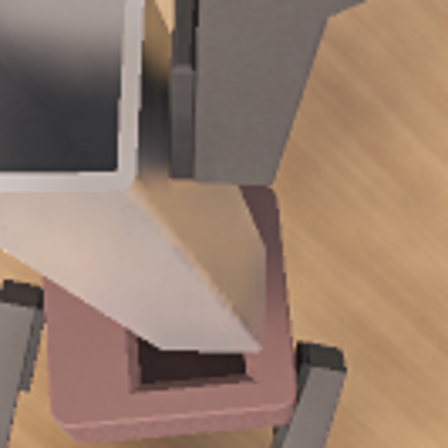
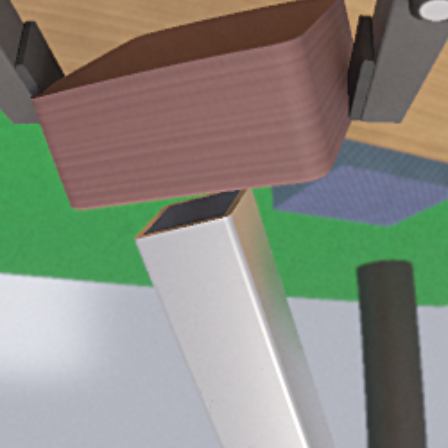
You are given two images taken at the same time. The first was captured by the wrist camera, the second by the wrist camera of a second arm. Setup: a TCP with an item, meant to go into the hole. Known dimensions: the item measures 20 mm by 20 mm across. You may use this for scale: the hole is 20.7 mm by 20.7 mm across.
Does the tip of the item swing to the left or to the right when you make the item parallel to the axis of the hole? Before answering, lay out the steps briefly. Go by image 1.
Tip at (211, 297)
50 mm back along its center line: (169, 247)
If it were straight, that would be at (197, 208)
The difference has a component of 28.0 px to the left
At about 6.84 px/mm, that's 28.0 / 6.84 = 4.1 mm
Its rear end leans asin(4.1 / 50) = 5° that way, so its tip points to the right
Final answer: left
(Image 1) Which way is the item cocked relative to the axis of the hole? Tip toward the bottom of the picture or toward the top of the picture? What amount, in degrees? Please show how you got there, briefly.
Tip at (211, 297)
50 mm back along its center line: (169, 247)
If it were straight, that would be at (197, 208)
The difference has a component of 37.8 px toward the bottom of the picture
At about 6.48 px/mm, that's 37.8 / 6.48 = 5.8 mm
Its rear end leans asin(5.8 / 50) = 7° that way, so its tip points toward the top of the picture
Final answer: 7° up
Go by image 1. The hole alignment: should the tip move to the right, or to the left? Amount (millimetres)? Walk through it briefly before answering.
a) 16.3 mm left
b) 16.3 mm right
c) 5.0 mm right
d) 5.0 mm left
Tip at (211, 297), hole at (188, 325)
Gap along the axis ≈ 11.5 mm
Pushed straight in, it lands at (214, 313)
Its miss has a component of 25.8 px to the right
Scale that way ≈ 5.14 px/mm
Offset = 25.8 / 5.14 = 5.0 mm
Final answer: d
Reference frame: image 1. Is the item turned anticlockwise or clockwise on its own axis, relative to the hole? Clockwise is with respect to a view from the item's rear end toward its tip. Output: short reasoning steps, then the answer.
Across its tip, its midline runs from (158, 297) to (265, 298)
Matched to the hole, that would run from (158, 303) to (265, 291)
So it's rolled about 7° clockwise
Final answer: clockwise
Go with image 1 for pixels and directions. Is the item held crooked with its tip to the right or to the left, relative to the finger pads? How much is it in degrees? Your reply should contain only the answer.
8° right
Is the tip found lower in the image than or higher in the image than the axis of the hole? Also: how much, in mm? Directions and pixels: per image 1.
2.5 mm higher
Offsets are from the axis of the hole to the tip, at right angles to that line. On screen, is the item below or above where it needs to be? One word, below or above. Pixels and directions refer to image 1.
above
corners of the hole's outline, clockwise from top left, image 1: (131, 279), (236, 269), (246, 372), (139, 382)
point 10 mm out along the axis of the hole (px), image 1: (185, 312)
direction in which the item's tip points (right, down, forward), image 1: [0.10, 0.05, 0.99]
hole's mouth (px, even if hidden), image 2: (198, 157)
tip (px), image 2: (194, 210)
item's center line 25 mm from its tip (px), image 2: (233, 319)
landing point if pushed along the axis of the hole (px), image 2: (177, 157)
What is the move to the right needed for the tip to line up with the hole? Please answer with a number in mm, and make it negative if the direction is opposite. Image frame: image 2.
3.7
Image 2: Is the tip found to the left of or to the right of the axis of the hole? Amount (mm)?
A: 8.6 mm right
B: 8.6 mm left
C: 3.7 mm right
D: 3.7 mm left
D
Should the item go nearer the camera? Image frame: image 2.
Yes
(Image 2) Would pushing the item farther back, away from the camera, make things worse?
Yes
